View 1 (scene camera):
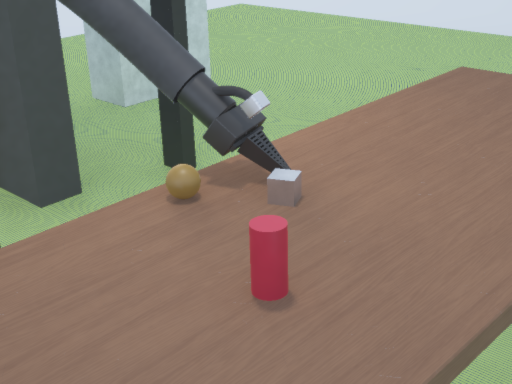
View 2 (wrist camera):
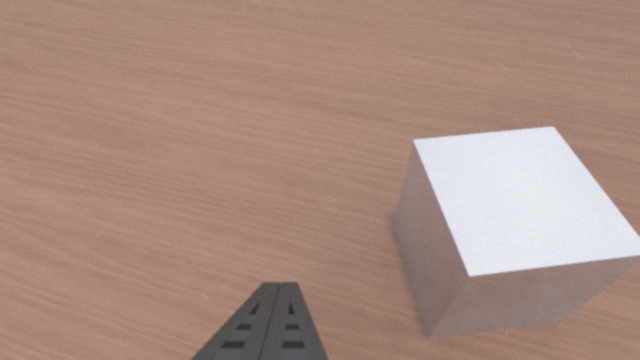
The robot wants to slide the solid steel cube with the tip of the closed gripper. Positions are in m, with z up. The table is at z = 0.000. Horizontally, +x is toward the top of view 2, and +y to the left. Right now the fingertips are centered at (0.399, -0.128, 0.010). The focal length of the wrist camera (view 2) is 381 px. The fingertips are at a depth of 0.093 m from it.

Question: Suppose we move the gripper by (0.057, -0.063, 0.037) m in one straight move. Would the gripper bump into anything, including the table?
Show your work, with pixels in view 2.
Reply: Path of the gripper's tip: (281, 310) to (522, 46)
Height above the table: 0.010 m to 0.047 m
After 0.040 m, a finger hits the solid steel cube at (471, 275).
Answer: Yes.
